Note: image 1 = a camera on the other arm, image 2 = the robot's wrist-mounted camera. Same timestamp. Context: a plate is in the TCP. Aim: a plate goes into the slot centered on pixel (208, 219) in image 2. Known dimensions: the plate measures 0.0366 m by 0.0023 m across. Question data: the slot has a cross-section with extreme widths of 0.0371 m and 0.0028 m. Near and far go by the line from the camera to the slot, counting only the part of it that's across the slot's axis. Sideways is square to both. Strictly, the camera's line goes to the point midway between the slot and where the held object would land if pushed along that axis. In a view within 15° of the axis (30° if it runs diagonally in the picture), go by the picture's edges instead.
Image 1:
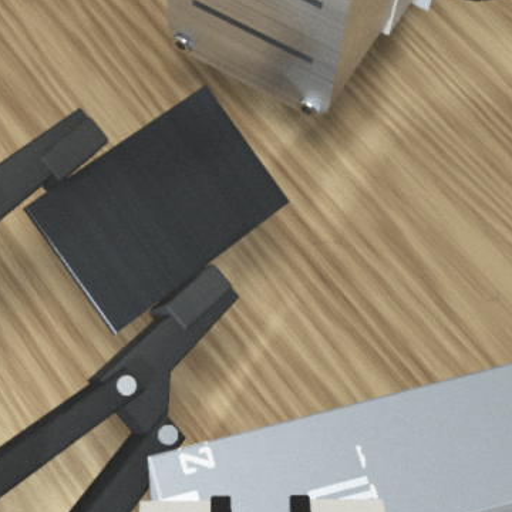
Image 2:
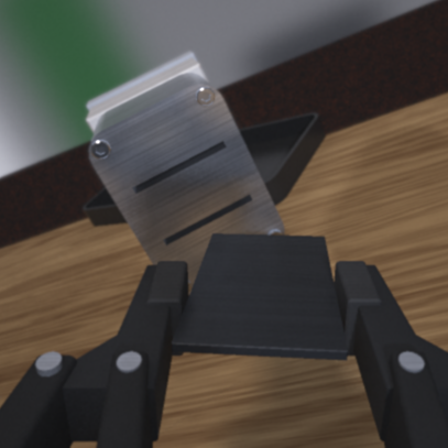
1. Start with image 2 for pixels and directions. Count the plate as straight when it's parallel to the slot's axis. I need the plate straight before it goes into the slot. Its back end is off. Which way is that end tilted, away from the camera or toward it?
Toward the camera.
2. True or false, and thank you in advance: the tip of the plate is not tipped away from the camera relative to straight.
False
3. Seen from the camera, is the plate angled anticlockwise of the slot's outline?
No
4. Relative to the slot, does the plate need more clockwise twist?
No.
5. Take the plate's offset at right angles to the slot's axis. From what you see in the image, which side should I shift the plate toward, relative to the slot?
The left
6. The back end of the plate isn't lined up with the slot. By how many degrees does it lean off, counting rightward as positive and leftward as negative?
-15°
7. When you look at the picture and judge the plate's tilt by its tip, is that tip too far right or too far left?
The tip is too far right.
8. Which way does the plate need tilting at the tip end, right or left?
Left
